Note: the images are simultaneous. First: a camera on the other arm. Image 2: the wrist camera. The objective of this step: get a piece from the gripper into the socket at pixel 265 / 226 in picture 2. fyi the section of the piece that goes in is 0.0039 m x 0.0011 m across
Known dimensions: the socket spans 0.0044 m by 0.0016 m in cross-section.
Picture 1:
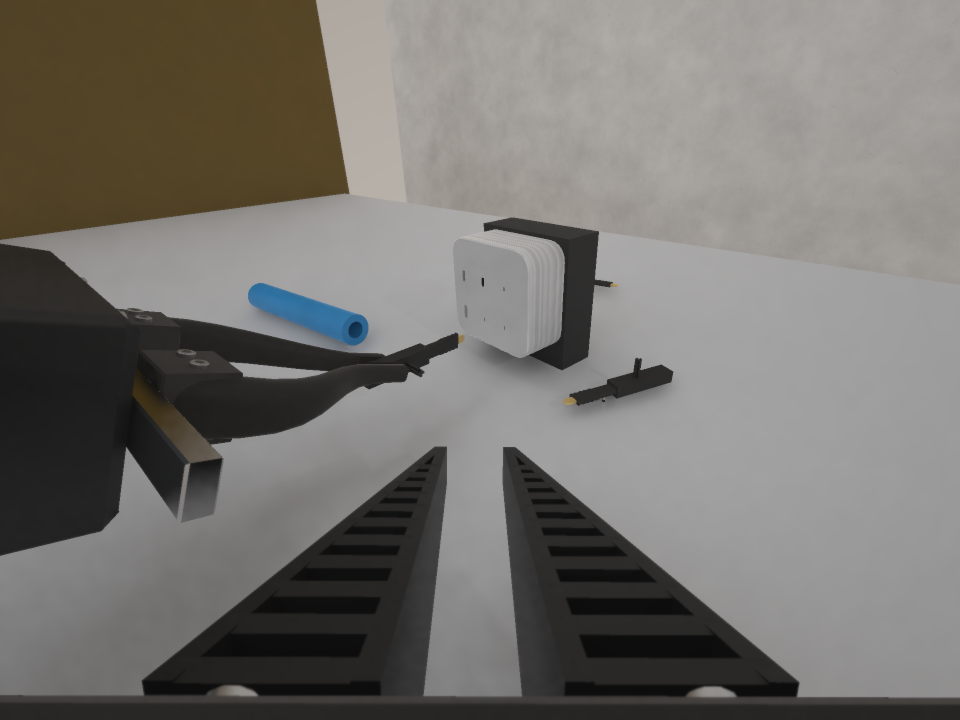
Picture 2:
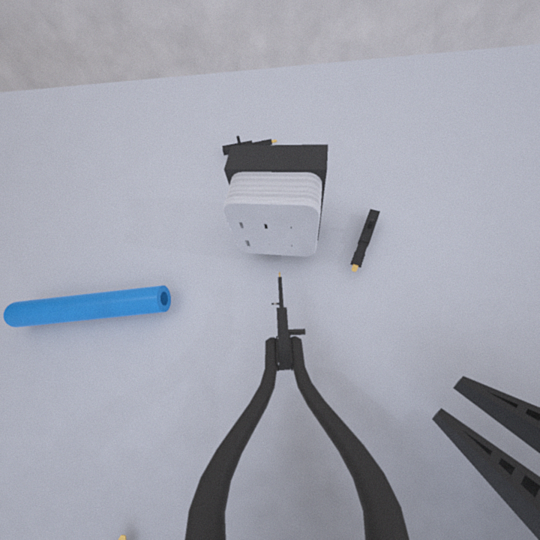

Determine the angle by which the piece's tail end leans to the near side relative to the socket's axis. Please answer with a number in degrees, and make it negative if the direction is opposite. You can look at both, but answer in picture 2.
7
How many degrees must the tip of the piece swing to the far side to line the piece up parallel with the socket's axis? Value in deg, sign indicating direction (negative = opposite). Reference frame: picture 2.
-7
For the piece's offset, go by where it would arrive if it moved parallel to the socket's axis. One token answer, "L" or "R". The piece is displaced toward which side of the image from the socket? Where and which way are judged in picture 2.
R
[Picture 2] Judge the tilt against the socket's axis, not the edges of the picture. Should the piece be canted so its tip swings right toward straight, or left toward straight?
Right
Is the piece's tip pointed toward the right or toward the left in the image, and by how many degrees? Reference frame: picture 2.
Toward the left, 9°
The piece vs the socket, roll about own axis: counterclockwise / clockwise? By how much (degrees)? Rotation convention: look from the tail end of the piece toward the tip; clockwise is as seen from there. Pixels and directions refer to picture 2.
Can't tell exactly from this view: somewhere between 35° clockwise and 3° counterclockwise. I'd look again from closer, or from another side.
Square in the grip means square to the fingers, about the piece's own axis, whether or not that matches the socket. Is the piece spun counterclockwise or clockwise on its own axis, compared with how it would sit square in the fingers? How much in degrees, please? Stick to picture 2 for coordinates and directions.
Hard to tell from this view: somewhere between 33° clockwise and 6° counterclockwise. A closer look or another angle would help.
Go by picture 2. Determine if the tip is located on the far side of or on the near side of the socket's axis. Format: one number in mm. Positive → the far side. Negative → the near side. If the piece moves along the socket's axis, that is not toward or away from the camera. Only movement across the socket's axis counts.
19.3
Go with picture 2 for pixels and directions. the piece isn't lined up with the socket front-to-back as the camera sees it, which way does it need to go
forward, toward the camera
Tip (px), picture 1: (464, 337)
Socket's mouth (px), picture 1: (482, 282)
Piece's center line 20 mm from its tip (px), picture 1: (435, 348)
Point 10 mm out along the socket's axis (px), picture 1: (467, 286)
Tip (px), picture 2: (279, 272)
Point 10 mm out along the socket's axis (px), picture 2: (263, 239)
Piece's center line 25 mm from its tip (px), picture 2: (281, 307)
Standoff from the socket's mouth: 21.9 mm
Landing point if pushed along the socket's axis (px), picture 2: (283, 245)
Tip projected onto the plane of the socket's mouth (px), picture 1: (496, 324)
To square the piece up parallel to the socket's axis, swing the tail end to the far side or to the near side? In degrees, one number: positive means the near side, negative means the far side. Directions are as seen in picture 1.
-11
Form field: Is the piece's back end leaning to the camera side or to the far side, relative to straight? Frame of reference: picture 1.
The back end leans 11° to the camera side.
